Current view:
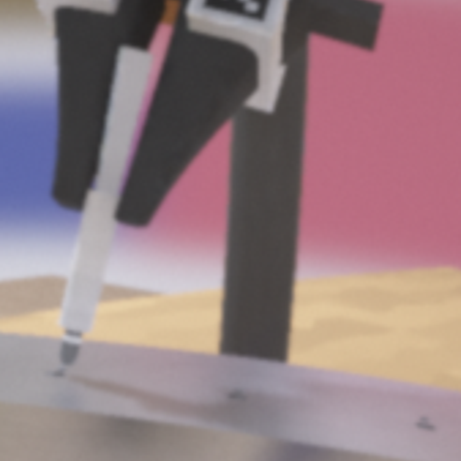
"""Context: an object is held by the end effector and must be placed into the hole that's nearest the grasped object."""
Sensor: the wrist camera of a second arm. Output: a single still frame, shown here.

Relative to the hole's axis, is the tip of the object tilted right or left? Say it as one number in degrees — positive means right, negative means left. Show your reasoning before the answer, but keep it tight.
Tip at (66, 364)
50 mm back along its center line: (119, 130)
If it were straight, that would be at (67, 124)
The difference has a component of 51.4 px right
At about 5.12 px/mm, that's 51.4 / 5.12 = 10.0 mm
Its upper end leans asin(10.0 / 50) = 12° that way, so its tip points left
Answer: -12
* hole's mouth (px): (55, 374)
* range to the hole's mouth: 18.5 cm
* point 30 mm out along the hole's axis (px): (56, 232)
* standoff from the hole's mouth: 2.4 mm
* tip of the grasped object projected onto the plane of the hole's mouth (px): (66, 375)
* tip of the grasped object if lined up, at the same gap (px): (55, 363)
